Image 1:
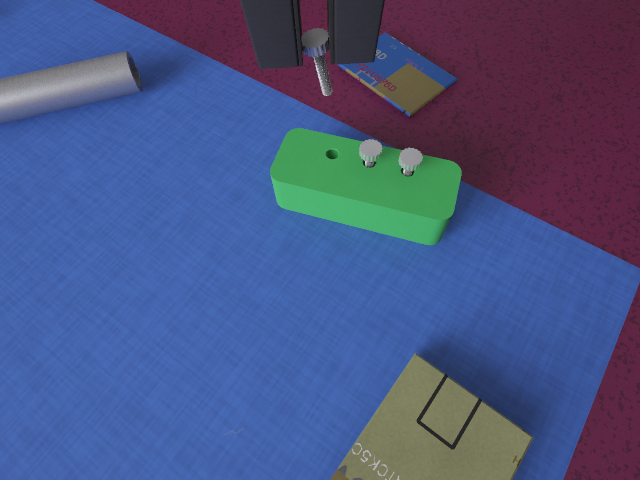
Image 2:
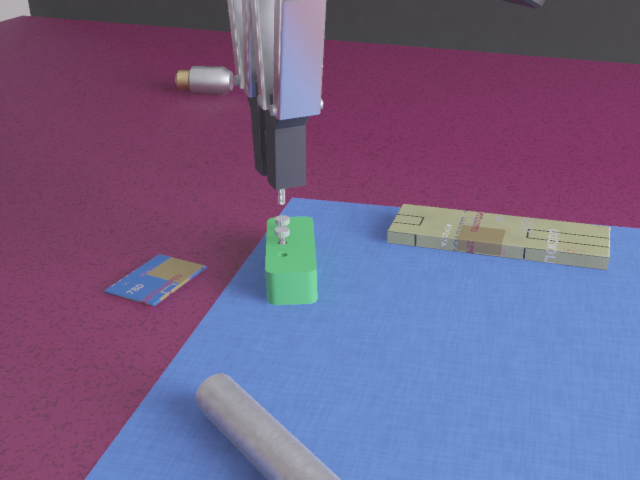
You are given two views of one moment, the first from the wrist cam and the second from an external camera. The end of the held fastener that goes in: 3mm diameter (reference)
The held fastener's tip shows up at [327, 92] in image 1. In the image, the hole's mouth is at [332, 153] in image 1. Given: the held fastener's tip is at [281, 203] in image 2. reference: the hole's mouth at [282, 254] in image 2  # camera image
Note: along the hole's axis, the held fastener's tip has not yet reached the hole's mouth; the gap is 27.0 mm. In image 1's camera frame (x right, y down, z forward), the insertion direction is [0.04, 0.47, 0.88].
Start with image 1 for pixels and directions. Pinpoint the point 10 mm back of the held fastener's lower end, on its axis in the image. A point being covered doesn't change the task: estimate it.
[320, 63]
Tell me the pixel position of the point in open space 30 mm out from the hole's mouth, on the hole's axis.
[331, 82]
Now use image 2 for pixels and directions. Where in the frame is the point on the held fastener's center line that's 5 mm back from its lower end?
[281, 193]
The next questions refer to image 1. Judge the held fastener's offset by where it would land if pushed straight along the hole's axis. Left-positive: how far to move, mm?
-1 mm
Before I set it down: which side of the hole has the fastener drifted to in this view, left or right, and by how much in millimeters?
Left, 1 millimeter
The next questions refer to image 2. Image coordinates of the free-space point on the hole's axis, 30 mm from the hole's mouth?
[279, 196]
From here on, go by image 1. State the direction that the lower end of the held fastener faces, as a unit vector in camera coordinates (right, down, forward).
[0.20, 0.45, 0.87]
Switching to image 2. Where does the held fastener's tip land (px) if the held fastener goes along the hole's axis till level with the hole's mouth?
[283, 255]
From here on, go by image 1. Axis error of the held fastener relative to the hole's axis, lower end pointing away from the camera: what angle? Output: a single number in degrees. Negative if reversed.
0
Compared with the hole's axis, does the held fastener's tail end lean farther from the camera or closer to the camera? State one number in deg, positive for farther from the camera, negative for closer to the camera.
0
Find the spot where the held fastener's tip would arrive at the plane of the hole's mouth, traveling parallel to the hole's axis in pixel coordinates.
[329, 154]
